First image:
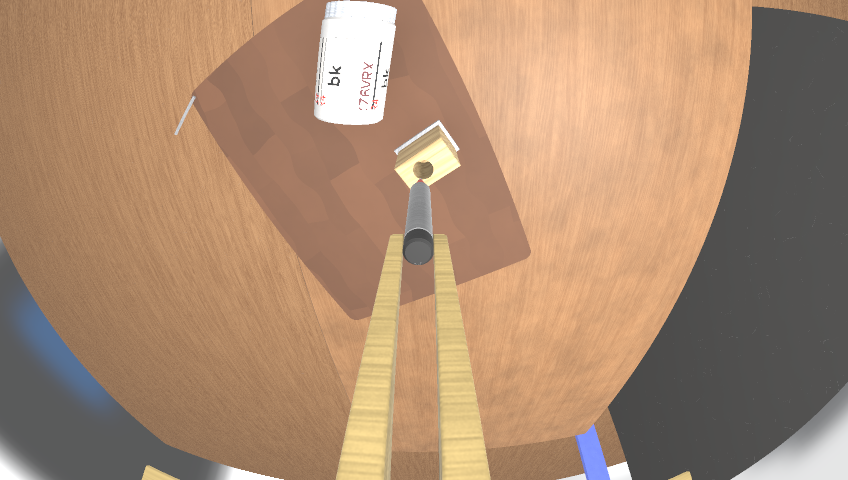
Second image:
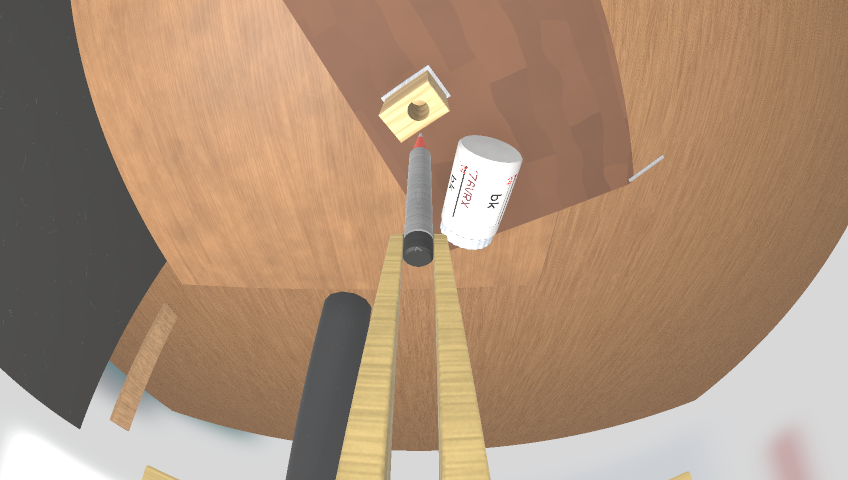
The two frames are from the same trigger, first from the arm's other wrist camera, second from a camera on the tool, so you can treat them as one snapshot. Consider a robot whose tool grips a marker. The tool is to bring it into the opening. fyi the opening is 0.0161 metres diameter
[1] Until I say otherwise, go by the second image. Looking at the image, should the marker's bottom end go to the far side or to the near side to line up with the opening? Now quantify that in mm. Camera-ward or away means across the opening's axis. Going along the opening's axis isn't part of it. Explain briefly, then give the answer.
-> The second image: leading end at (420, 133), opening at (418, 110)
The first image: leading end at (420, 178), opening at (423, 169)
Let g be the gap along the axis, d the offset away from the second image's camera, and s the offset to the right in the second image
s ≈ 2.0 mm
In the second image it looks 14.8 mm out along the axis: 0.3 g + 0.96 d - 0.01 s = 14.8
In the first image it looks 6.3 mm out along the axis: 0.34 g - 0.94 d - 0.03 s = 6.3
Solving: g = 32.9 mm, d = 5.1 mm
=> Near side, 5.1 mm
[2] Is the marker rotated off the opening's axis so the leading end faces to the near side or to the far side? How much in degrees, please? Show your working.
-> If it were straight, the marker would be seen about 21° from end-on
It's seen about 27° from end-on
Its back end leans 27 - 21 = 6° to the far side, so its leading end points to the near side
=> Near side, 6°
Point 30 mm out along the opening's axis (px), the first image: (423, 184)
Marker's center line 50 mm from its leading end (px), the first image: (419, 204)
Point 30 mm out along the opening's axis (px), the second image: (417, 124)
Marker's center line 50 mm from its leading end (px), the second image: (419, 178)
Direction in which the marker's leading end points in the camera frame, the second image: [0.00, -0.72, 0.69]
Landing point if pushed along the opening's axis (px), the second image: (420, 117)
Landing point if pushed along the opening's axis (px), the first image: (420, 163)
